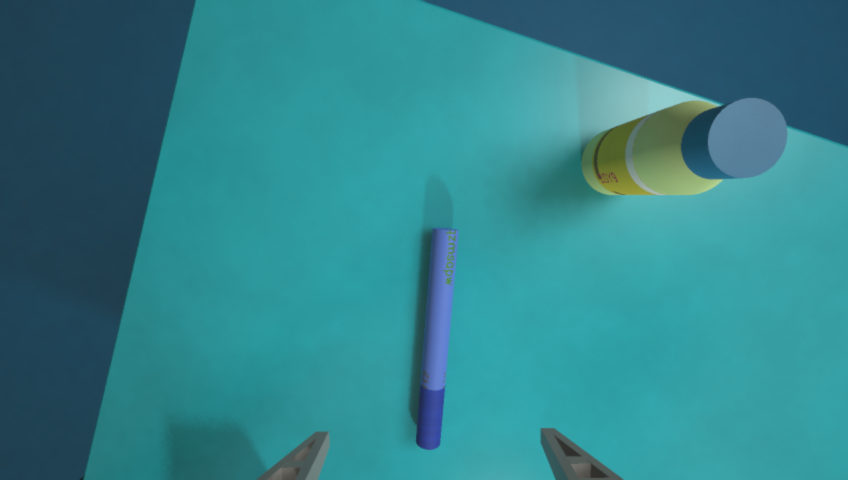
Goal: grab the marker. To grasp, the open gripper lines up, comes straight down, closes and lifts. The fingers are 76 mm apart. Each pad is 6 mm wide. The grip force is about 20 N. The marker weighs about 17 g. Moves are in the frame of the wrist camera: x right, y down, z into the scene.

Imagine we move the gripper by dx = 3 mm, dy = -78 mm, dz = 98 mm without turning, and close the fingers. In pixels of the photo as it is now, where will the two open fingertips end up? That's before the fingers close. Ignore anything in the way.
(373, 230) and (496, 227)

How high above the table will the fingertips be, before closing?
4 mm

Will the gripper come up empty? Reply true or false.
false
